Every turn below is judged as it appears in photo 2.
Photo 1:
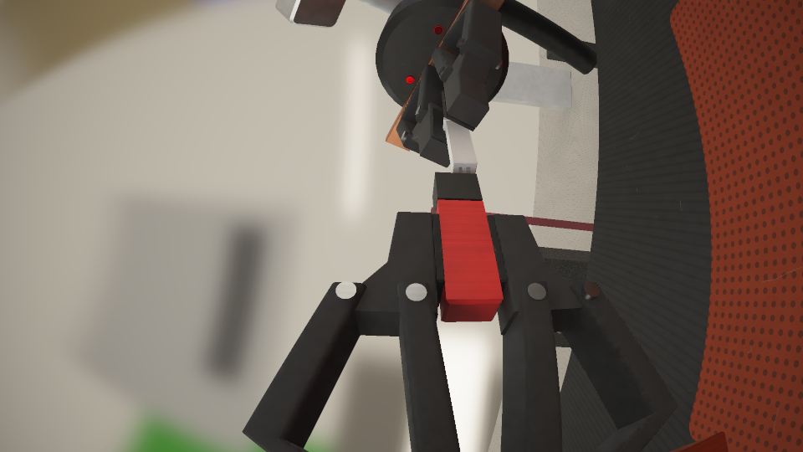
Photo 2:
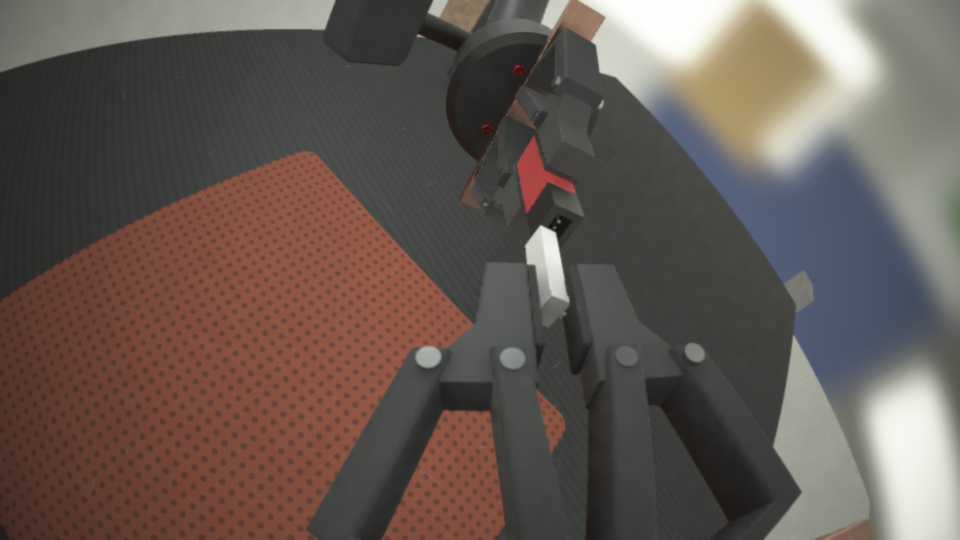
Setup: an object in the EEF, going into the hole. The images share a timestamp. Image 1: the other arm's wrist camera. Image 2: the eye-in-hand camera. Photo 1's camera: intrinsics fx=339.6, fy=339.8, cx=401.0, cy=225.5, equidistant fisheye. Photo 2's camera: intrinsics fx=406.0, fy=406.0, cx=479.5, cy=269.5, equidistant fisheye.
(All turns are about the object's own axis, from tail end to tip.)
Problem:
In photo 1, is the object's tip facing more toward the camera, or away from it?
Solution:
Toward

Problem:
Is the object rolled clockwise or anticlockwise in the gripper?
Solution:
Clockwise
